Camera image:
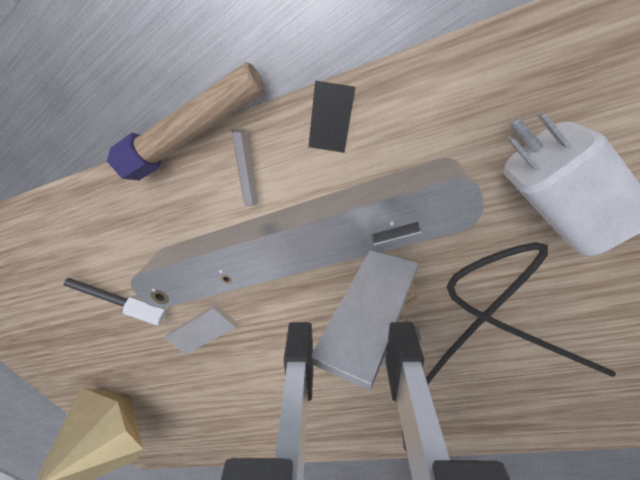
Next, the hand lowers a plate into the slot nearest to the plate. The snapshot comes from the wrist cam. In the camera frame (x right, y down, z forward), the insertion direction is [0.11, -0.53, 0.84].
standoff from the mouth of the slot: 11.6 mm
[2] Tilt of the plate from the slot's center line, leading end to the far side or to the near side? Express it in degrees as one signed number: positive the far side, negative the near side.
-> -4
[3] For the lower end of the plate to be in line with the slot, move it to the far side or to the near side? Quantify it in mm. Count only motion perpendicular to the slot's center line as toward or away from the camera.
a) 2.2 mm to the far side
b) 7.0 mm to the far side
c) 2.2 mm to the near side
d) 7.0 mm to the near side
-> d
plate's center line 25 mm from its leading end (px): (374, 299)
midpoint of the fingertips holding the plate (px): (349, 343)
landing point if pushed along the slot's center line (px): (391, 246)
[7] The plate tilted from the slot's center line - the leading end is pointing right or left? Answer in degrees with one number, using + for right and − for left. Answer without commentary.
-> 22
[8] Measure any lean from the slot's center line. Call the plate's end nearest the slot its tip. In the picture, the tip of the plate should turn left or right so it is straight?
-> left
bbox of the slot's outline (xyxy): [370, 222, 420, 244]
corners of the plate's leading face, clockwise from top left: (370, 250), (418, 263), (416, 271), (369, 257)
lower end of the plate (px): (393, 260)
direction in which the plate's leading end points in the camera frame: [0.45, -0.60, 0.66]
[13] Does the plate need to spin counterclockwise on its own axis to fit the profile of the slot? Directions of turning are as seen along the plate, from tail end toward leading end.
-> yes
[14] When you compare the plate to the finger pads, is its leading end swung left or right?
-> right
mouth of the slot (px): (395, 233)
